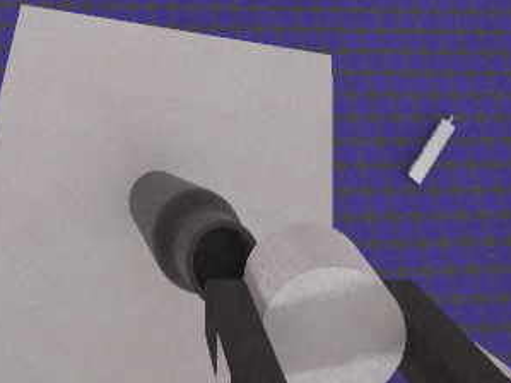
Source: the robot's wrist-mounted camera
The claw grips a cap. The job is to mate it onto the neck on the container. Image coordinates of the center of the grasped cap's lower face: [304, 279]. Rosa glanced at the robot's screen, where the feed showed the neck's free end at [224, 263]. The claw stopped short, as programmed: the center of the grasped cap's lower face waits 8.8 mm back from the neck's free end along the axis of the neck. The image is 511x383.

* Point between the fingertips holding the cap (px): [309, 307]
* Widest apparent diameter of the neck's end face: 91 px
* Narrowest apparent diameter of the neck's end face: 77 px
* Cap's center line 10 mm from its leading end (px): [328, 326]
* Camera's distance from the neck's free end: 10.2 cm
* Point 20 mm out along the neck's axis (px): [262, 297]
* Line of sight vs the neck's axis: 19°
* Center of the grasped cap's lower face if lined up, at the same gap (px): [239, 276]
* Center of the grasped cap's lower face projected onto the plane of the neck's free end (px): [283, 266]
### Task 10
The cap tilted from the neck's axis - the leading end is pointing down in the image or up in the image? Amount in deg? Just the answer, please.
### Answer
Up, 22°
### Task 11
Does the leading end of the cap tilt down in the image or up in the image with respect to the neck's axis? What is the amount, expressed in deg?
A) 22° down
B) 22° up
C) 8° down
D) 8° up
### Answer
B
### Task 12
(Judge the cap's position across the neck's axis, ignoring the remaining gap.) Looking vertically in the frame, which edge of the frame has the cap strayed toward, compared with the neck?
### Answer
The bottom edge
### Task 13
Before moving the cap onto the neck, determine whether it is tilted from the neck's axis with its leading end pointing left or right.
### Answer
Right
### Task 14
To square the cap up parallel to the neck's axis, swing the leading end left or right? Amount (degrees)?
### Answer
Left, 6°
